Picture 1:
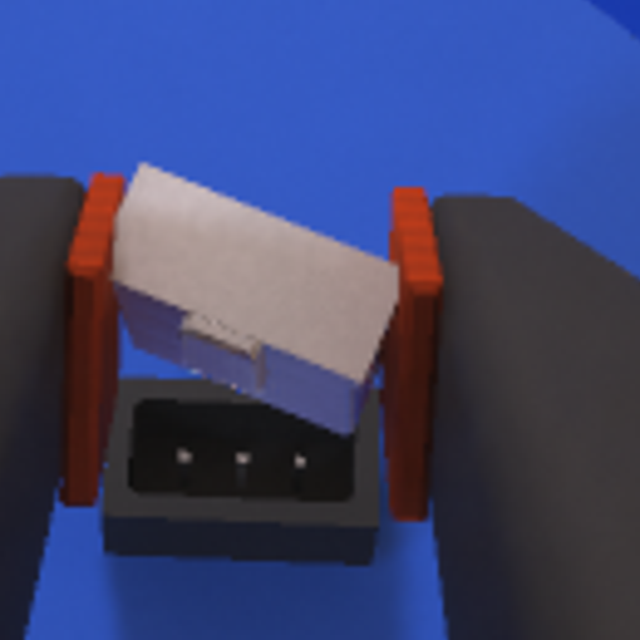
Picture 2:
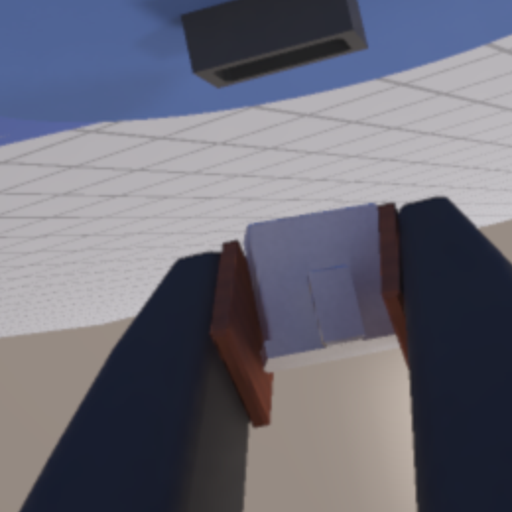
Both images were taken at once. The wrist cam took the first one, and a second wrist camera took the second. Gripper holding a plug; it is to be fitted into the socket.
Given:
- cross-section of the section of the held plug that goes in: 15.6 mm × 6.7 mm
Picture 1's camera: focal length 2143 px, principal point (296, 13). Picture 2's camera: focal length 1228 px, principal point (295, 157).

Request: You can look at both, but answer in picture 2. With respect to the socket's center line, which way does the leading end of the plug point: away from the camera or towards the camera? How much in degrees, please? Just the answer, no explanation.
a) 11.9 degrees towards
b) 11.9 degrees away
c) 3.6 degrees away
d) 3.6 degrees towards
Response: b
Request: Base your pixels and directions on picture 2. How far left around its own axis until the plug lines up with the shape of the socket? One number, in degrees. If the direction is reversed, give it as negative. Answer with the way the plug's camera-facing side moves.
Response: 21.4
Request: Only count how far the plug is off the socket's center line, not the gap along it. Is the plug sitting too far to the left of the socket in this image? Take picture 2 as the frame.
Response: Yes
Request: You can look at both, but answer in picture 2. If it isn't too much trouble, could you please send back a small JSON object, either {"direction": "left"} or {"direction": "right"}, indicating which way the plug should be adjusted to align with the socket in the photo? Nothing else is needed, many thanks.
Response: {"direction": "right"}
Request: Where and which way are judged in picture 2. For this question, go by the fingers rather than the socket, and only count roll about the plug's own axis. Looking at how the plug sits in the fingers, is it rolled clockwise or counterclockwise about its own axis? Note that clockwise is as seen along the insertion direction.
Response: clockwise
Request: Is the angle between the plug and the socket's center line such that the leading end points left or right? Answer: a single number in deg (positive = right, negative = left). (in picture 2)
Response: -0.7
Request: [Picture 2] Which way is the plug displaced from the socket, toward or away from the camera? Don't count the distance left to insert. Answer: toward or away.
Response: toward
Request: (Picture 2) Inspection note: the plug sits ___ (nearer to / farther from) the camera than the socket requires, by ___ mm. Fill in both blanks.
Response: Nearer to, 1.5 mm
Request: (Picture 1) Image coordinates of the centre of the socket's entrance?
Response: (243, 450)
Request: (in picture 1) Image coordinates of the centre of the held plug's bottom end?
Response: (258, 344)
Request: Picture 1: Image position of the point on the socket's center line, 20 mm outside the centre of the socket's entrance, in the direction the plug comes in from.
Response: (248, 320)
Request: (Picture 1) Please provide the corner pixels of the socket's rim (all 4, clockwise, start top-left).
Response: (134, 398), (356, 407), (354, 503), (126, 493)
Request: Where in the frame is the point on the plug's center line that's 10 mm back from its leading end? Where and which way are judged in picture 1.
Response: (253, 299)
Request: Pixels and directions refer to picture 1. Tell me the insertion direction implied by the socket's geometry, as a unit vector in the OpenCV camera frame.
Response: [-0.04, 0.59, 0.81]
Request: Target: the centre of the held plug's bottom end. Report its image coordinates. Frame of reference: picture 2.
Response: (309, 221)
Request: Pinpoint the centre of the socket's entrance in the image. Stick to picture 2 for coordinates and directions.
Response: (282, 60)
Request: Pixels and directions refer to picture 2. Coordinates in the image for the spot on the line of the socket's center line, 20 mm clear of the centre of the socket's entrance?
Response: (318, 221)
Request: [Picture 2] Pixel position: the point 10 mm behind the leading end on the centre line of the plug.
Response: (328, 303)
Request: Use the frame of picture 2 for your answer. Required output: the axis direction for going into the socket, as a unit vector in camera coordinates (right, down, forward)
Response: [-0.21, -0.96, 0.16]
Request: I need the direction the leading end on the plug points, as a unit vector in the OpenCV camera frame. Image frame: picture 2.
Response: [-0.21, -0.91, 0.36]
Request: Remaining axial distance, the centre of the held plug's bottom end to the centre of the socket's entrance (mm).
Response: 20.0 mm
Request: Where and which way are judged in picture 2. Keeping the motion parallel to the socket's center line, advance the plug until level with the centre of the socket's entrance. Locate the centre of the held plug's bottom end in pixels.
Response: (273, 59)
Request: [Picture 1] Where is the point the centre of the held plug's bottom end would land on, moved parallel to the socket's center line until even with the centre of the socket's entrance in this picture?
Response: (252, 472)
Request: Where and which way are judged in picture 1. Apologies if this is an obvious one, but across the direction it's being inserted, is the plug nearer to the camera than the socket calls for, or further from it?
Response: nearer
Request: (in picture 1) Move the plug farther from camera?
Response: Yes
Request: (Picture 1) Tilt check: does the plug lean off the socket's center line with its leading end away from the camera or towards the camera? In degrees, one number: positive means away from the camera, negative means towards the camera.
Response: 11.5
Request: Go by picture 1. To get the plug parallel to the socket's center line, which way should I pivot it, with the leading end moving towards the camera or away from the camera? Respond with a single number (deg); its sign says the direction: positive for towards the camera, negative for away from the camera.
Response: 11.5
